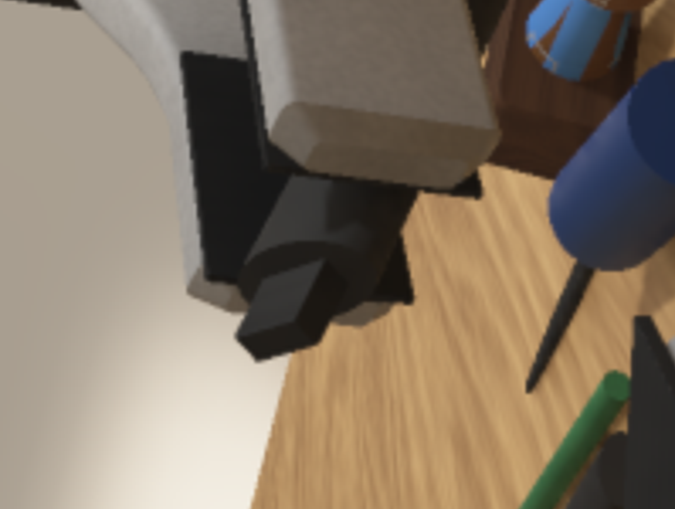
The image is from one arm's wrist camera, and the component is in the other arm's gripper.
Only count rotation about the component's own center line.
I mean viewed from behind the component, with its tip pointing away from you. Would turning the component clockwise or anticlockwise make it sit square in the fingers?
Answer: clockwise

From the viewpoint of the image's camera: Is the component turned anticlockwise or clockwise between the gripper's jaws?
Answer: clockwise

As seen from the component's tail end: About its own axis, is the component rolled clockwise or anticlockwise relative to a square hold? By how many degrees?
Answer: anticlockwise, 29°

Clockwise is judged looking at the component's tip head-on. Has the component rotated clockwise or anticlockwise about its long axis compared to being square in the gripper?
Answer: clockwise
